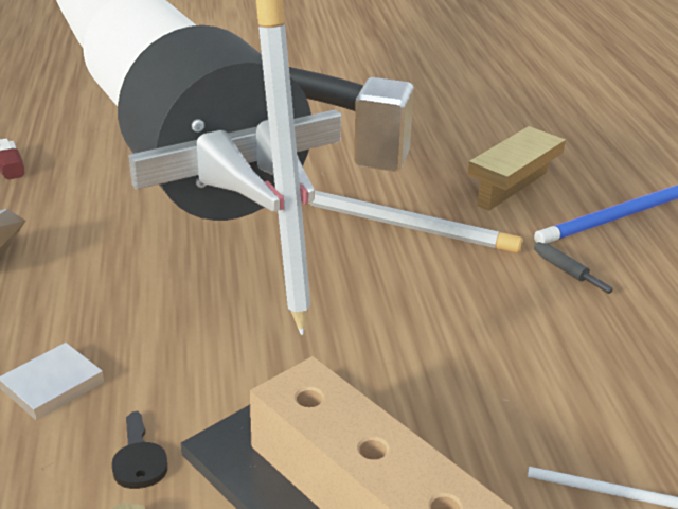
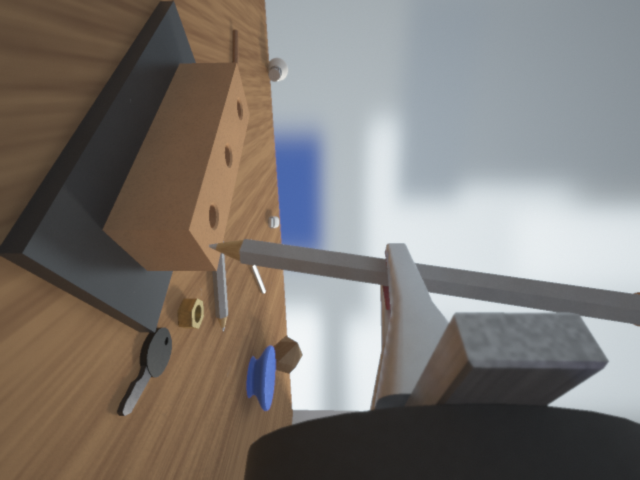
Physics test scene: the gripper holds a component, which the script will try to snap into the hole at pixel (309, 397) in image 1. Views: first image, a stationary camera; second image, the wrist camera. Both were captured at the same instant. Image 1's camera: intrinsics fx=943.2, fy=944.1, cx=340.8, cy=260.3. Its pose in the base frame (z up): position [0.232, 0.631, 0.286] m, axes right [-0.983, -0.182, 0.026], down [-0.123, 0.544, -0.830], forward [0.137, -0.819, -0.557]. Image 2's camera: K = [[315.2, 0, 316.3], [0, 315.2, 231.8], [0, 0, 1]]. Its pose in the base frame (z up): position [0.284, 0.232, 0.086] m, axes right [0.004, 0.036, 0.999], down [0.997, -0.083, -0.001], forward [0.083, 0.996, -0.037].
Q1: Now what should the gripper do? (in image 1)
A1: Swing the component's rear end 5° right and 9° toward the camera, pivoting on its leading end. Shift the component 3 mm right and 29 mm toward the camera. Then guide it straight in.
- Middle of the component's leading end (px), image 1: [302, 334]
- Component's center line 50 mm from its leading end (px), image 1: [291, 221]
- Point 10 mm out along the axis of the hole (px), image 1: [309, 377]
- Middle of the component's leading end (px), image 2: [209, 245]
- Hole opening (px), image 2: [214, 216]
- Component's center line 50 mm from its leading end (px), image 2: [358, 267]
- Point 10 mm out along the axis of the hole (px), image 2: [237, 216]
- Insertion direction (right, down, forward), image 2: [-1.00, 0.00, 0.04]
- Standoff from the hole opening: 8 mm
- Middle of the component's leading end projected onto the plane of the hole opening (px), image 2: [185, 245]
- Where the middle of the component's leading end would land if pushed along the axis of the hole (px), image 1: [302, 349]
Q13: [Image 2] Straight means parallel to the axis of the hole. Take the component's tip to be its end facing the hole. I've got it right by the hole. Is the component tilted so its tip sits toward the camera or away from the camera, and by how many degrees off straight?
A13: Tip away from the camera, 7°
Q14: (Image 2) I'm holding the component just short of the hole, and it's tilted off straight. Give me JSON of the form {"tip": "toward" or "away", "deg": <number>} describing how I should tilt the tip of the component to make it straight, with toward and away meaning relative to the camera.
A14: {"tip": "toward", "deg": 7}
